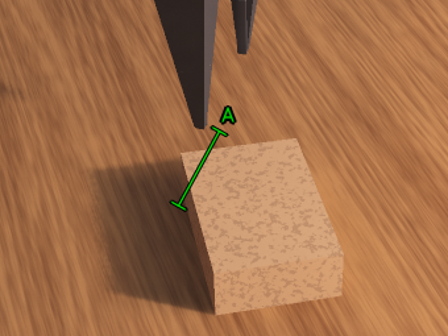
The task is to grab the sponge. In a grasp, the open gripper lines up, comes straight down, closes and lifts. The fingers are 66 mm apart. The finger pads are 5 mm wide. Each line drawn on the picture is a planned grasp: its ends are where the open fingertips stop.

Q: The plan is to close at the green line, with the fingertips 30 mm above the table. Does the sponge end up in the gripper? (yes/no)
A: no
